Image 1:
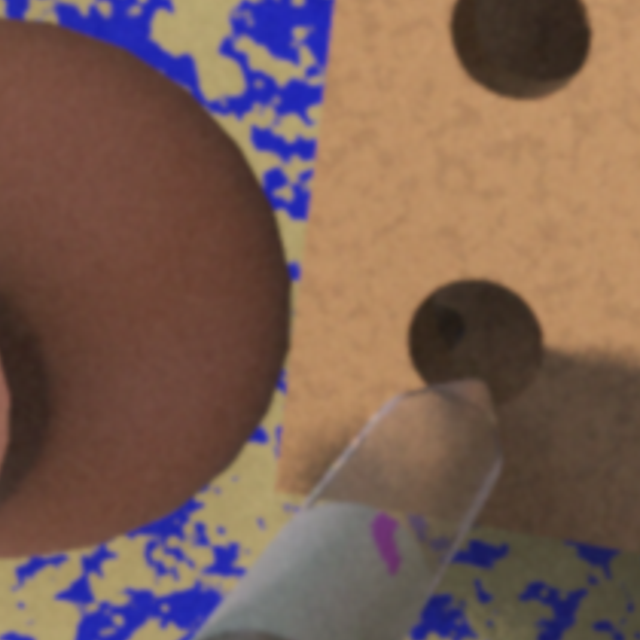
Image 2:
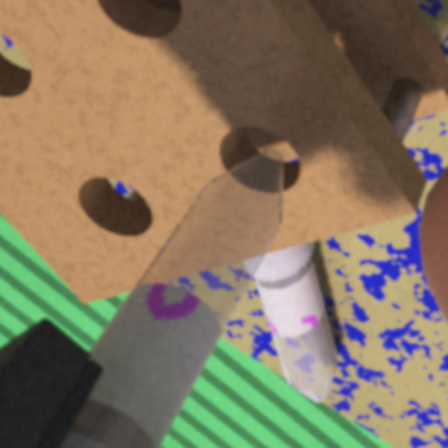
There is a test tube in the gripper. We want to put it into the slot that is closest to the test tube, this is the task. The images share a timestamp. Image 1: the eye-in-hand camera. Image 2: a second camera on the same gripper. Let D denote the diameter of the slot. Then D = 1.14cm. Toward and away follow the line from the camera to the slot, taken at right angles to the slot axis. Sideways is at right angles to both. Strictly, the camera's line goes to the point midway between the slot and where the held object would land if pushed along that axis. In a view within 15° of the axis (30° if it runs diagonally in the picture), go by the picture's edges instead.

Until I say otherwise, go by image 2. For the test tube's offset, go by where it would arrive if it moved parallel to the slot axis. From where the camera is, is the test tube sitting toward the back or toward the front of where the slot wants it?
front
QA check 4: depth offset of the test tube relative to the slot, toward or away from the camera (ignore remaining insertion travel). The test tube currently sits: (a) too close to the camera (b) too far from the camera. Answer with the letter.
a
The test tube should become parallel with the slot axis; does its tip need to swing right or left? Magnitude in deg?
0 degrees
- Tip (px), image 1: (473, 393)
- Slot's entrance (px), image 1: (475, 343)
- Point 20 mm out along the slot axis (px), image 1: (380, 473)
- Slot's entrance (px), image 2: (259, 160)
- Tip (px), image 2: (274, 156)
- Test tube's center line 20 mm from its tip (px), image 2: (196, 281)
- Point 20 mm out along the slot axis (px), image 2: (181, 283)
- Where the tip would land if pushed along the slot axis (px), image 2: (278, 149)
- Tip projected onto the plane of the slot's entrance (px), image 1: (478, 386)
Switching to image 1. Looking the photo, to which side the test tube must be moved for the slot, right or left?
Left
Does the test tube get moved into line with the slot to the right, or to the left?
left
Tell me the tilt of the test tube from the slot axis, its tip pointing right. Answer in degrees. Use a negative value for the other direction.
0
